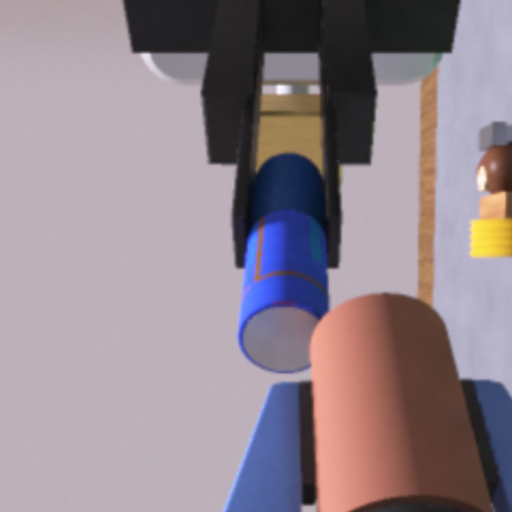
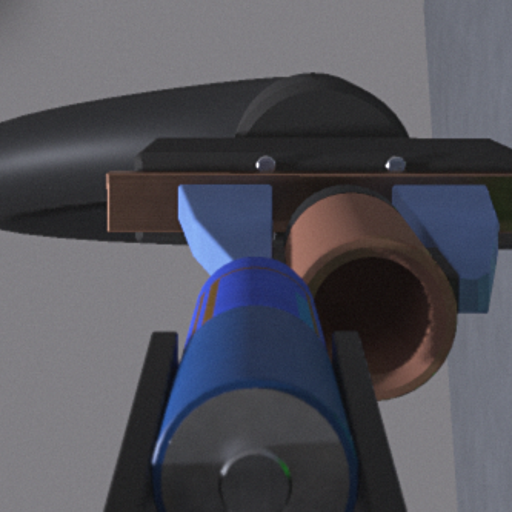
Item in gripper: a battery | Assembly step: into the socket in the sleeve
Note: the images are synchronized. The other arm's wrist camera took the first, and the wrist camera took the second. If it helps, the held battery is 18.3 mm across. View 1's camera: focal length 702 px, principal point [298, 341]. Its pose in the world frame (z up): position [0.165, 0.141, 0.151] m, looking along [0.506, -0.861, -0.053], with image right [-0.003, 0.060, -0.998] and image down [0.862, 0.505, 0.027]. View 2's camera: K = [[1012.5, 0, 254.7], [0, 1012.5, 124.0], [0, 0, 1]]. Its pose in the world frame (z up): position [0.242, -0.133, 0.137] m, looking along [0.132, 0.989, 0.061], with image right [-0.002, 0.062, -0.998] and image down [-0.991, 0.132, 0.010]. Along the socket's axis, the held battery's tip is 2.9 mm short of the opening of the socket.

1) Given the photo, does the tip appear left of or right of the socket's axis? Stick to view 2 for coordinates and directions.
Left
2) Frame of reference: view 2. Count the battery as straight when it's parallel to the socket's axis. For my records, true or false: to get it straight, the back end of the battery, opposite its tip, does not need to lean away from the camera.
False
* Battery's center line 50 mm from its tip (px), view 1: [288, 212]
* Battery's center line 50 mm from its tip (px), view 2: [255, 425]
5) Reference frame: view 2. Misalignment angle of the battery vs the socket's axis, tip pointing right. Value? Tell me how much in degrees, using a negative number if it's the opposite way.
-1
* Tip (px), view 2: [255, 316]
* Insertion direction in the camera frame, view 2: [0.02, -0.08, 1.00]
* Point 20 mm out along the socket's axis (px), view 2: [387, 360]
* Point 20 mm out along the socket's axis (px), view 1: [369, 280]
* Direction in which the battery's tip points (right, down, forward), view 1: [0.00, 0.64, -0.77]
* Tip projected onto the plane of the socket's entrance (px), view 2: [255, 311]
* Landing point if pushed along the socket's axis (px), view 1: [284, 350]
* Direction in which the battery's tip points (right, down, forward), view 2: [0.00, -0.03, 1.00]
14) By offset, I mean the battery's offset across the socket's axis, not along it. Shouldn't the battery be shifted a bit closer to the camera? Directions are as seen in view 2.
No
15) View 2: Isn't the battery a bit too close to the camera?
Yes
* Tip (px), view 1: [284, 340]
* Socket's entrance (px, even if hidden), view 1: [378, 344]
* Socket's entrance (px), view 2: [372, 319]
